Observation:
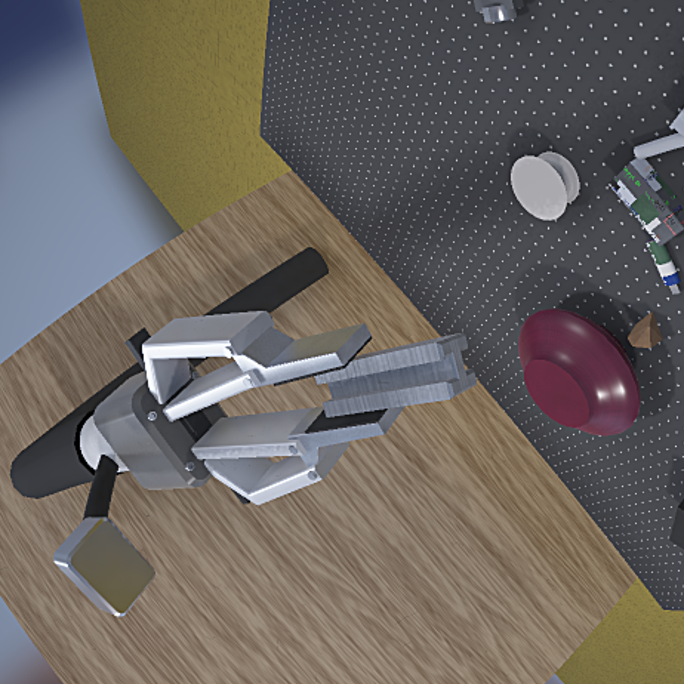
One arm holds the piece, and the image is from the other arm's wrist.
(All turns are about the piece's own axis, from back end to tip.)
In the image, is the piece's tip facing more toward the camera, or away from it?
toward
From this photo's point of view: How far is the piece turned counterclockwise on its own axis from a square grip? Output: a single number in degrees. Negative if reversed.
-20
